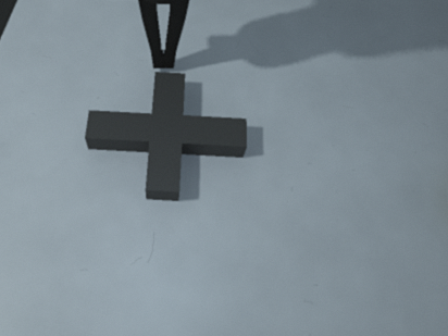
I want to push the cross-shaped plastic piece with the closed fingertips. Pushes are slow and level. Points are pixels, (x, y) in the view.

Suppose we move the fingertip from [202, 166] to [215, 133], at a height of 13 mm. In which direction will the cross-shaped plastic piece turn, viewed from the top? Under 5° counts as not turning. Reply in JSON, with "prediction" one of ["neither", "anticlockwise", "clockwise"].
{"prediction": "anticlockwise"}
